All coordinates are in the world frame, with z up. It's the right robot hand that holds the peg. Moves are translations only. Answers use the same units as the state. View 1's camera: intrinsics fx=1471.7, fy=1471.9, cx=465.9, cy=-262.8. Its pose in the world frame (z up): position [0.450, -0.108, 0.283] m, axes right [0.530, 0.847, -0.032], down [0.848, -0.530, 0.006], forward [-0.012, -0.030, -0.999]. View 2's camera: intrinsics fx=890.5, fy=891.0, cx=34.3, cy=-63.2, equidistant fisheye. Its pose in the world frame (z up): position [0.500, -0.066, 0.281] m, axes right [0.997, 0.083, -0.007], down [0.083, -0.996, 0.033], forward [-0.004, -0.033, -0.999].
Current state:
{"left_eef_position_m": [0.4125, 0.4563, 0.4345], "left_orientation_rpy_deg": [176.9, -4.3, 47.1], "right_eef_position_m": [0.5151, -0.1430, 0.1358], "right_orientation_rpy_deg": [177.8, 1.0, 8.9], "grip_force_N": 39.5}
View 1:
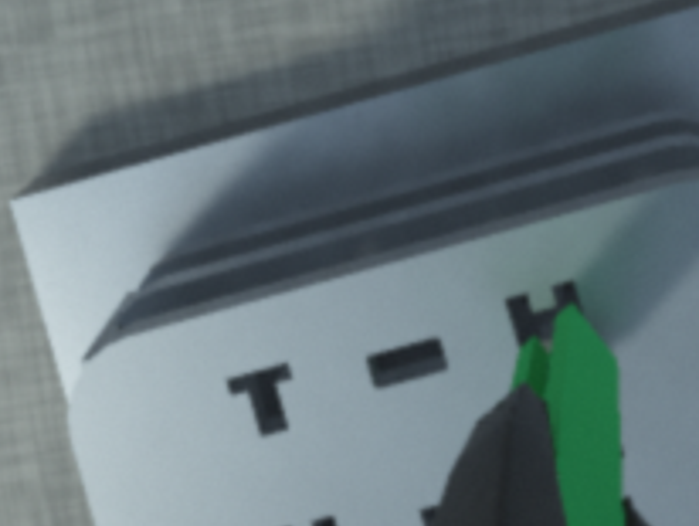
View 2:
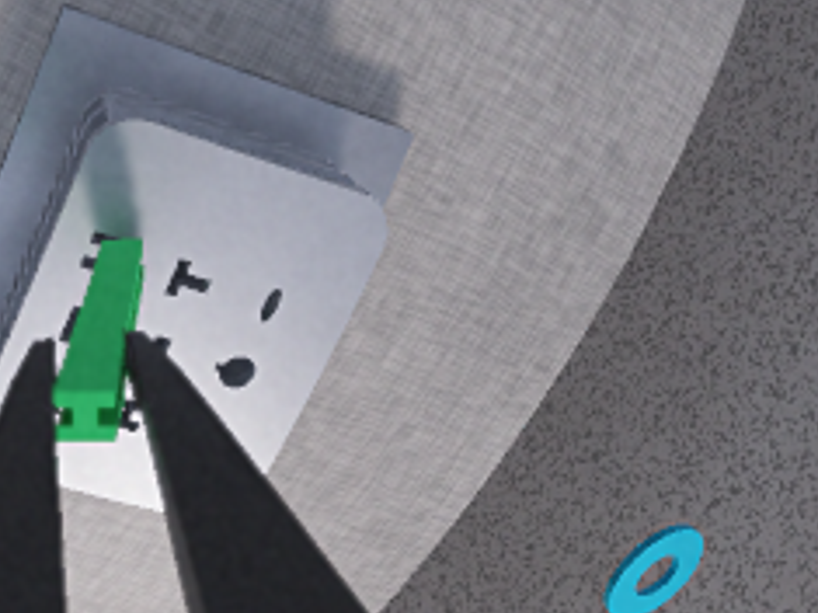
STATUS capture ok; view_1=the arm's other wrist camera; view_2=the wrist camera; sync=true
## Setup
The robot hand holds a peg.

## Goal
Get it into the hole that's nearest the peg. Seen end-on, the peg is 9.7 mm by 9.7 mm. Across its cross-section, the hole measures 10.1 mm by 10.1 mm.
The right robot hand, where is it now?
[0.5151, -0.1430, 0.1358]

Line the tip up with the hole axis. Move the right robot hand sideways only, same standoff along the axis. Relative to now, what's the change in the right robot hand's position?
[-0.0040, -0.0006, 0.0000]

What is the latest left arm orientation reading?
[176.9, -4.3, 47.1]
